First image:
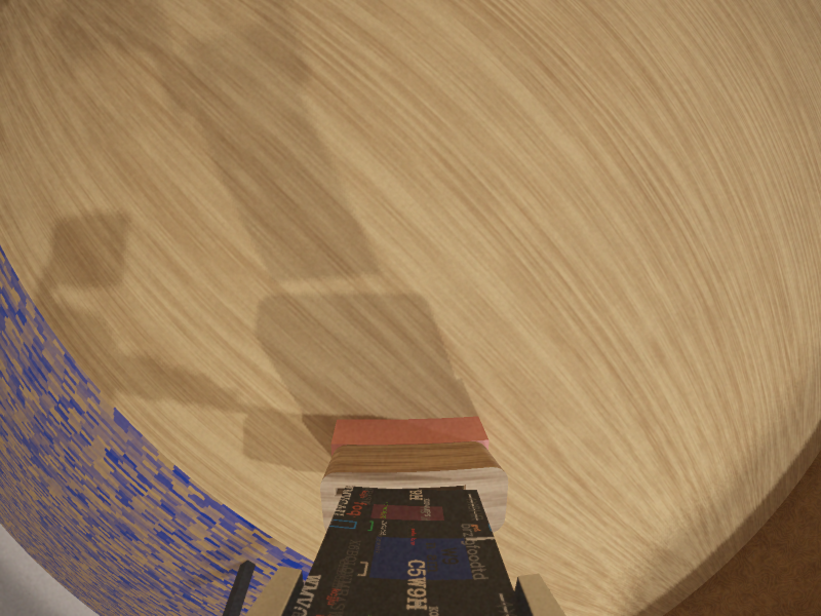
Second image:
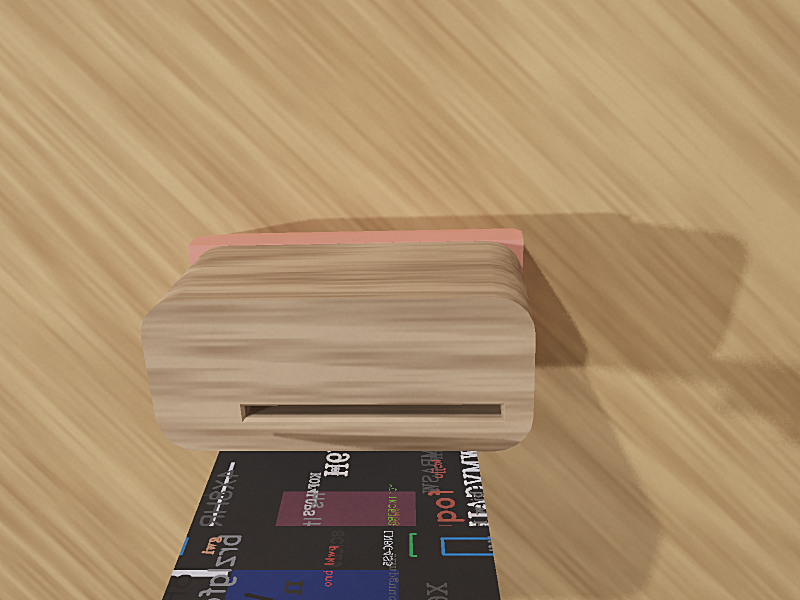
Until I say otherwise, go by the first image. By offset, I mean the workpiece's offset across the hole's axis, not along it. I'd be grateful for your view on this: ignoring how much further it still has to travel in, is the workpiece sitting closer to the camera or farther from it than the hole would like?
closer

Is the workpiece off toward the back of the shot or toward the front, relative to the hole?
Toward the front

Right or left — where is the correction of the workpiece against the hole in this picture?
Left

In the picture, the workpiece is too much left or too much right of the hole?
Too much right

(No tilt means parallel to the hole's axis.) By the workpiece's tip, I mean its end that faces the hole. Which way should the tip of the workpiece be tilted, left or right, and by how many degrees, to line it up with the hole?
Left, 4 degrees

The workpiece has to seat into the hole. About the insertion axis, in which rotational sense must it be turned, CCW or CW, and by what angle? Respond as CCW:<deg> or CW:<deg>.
CCW:2
